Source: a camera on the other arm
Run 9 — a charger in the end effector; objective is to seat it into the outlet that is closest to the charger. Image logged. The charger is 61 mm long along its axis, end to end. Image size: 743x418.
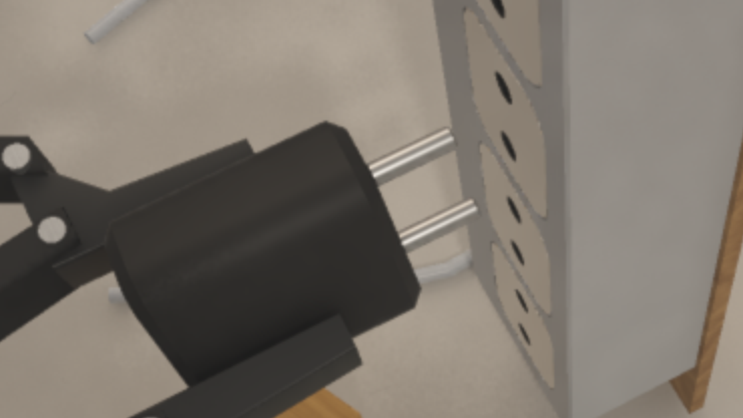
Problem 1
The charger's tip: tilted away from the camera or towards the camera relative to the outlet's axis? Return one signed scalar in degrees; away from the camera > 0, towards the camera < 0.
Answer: -4
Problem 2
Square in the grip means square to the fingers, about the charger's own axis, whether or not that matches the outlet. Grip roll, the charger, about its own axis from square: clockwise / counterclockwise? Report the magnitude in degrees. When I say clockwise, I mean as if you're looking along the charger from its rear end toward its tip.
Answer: 23° counterclockwise
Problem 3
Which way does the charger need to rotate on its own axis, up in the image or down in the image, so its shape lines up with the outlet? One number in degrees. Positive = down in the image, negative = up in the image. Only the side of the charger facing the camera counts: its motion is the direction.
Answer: 13
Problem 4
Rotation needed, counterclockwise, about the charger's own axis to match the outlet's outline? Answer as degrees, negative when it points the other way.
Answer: -13
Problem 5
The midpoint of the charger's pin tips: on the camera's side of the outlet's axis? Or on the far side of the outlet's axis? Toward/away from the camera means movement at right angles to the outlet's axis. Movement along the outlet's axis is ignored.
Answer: camera's side
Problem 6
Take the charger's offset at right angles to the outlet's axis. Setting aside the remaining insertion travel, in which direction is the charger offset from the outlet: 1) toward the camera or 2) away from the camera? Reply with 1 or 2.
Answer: 1
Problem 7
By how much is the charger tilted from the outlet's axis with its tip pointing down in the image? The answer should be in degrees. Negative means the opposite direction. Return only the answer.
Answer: 0
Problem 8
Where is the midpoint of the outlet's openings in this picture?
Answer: [506, 117]
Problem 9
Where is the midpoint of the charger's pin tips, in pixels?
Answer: [465, 172]
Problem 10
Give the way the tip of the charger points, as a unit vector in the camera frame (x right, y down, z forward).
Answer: [0.89, -0.45, 0.11]
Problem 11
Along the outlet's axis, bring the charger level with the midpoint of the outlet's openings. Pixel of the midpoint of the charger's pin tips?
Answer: [526, 144]
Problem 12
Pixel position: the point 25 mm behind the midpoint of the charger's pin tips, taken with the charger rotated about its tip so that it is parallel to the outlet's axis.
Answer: [339, 232]
